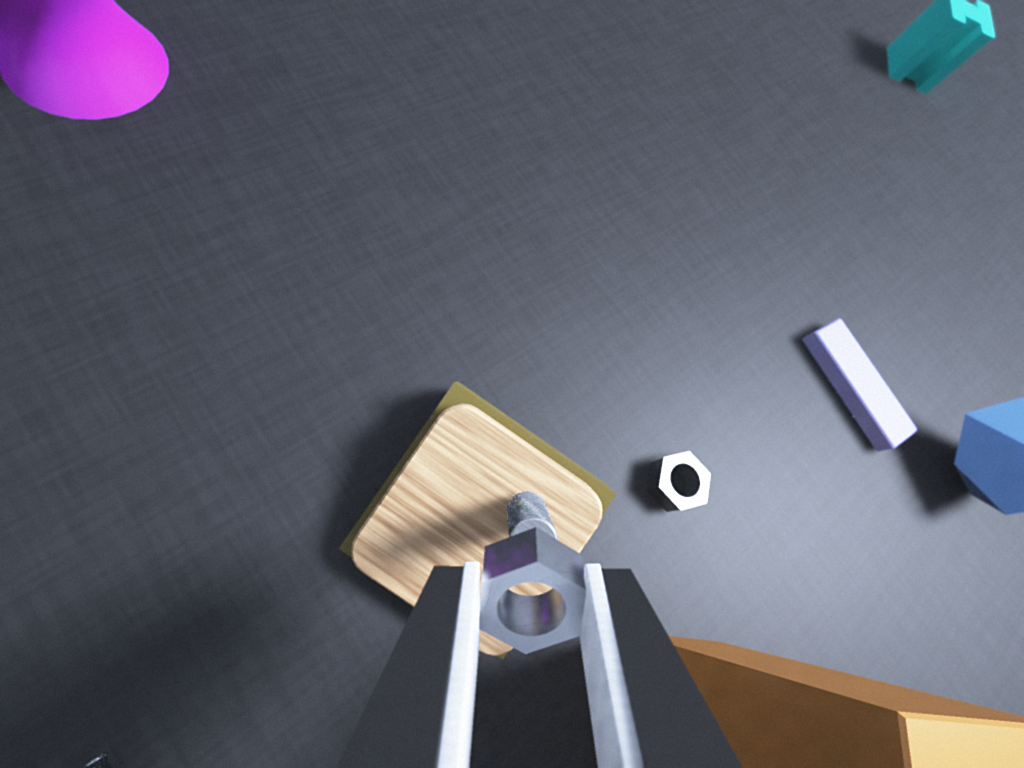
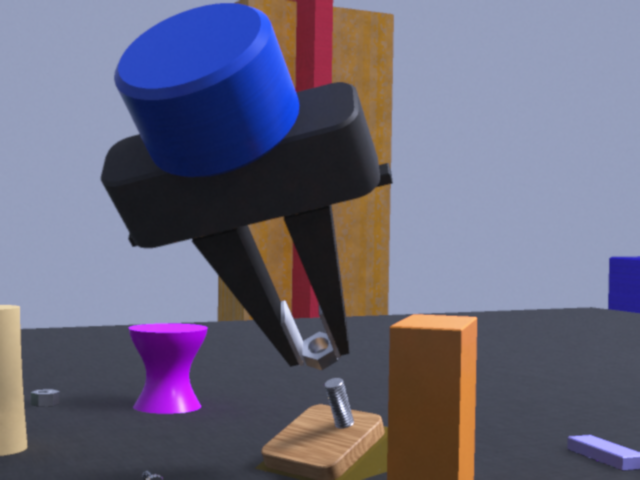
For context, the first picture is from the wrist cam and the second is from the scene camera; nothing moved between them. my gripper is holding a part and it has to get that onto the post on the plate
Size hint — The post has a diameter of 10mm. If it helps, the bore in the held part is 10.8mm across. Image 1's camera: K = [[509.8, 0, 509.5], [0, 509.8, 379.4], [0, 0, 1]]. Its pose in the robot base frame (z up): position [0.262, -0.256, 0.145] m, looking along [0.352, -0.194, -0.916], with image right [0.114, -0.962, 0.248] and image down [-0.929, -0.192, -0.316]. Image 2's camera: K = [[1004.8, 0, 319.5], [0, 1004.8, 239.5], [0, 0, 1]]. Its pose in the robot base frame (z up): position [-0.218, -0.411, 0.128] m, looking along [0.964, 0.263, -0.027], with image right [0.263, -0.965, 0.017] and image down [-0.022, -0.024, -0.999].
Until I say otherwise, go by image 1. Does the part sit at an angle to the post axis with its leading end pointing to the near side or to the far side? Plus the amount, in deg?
Near side, 20°
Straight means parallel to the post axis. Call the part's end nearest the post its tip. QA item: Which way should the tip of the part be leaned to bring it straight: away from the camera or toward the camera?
The tip should be leaned 20° away from the camera.
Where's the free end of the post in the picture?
(533,542)
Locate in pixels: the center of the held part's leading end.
(530,570)
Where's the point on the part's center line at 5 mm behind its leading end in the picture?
(530,592)
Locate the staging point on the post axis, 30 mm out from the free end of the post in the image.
(549,612)
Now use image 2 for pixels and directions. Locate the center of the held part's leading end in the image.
(323,356)
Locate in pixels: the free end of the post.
(333,382)
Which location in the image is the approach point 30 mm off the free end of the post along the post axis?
(319,329)
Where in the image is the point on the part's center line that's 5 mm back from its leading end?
(320,350)
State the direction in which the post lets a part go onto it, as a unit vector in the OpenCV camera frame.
[0.24, 0.91, 0.32]
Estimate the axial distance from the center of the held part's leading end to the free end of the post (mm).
15.1 mm
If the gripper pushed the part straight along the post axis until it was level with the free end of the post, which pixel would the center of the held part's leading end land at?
(330,383)
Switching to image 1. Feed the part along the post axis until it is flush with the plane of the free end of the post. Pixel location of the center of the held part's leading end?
(525,541)
